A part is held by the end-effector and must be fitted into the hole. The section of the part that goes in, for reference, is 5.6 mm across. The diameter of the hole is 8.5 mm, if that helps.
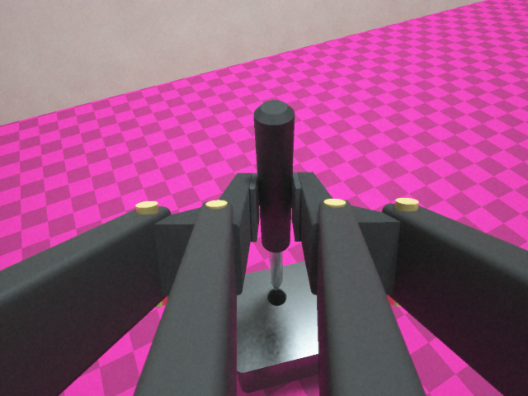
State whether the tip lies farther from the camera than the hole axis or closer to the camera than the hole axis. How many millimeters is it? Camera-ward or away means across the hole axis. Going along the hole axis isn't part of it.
farther, 3 mm

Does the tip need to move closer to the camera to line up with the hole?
yes
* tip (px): (276, 289)
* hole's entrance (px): (276, 296)
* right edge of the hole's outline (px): (285, 296)
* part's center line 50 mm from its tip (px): (275, 222)
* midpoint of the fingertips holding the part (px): (275, 196)
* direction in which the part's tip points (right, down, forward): [0.03, 0.69, 0.72]

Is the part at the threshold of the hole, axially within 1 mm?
yes
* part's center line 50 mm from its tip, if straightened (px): (275, 222)
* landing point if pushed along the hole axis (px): (276, 290)
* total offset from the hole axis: 3 mm
